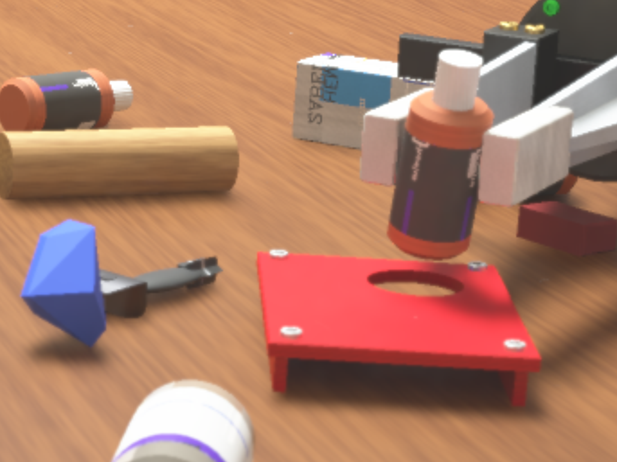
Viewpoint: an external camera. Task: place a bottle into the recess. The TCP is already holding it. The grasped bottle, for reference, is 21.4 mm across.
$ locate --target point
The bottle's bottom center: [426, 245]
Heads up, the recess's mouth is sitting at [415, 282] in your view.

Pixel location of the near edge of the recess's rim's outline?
[414, 295]
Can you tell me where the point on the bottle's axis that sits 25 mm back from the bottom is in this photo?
[442, 157]
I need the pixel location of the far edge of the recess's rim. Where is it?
[416, 270]
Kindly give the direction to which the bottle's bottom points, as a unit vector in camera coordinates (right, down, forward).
[-0.10, 0.89, 0.45]
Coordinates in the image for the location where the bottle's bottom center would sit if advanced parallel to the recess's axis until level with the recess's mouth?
[423, 278]
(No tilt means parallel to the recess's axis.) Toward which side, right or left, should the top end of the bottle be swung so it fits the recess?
left
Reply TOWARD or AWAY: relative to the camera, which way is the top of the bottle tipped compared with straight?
TOWARD
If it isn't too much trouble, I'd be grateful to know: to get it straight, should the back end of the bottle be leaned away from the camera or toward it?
Away
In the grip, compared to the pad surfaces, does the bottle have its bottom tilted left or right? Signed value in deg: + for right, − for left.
-8.4
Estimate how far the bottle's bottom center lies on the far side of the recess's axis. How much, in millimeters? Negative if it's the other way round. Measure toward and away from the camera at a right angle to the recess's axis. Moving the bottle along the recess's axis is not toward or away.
5.1
